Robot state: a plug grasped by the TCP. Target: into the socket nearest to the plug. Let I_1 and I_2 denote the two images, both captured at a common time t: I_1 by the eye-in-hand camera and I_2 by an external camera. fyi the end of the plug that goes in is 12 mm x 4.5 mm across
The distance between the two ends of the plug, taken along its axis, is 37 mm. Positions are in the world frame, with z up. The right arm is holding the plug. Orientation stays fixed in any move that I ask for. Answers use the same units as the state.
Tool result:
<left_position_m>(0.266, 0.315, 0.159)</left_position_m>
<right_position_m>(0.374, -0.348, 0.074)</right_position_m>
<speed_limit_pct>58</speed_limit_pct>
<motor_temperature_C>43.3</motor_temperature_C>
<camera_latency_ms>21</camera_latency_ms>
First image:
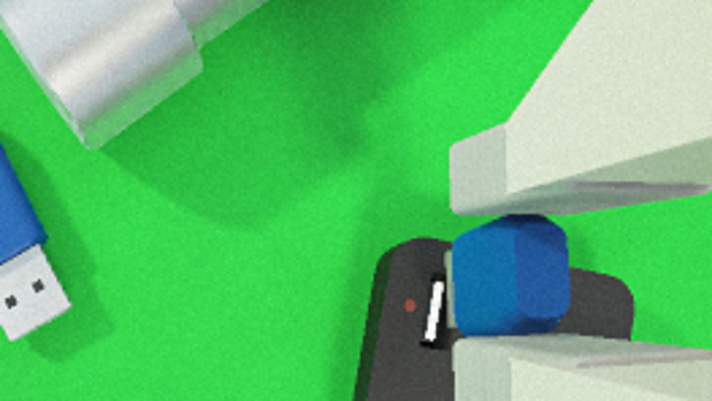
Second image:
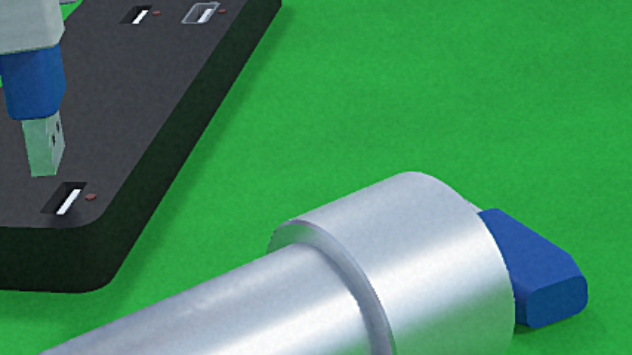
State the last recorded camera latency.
21 ms

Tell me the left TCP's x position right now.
0.266

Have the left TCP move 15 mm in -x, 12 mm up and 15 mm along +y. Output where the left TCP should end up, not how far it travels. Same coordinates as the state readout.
(0.251, 0.330, 0.171)
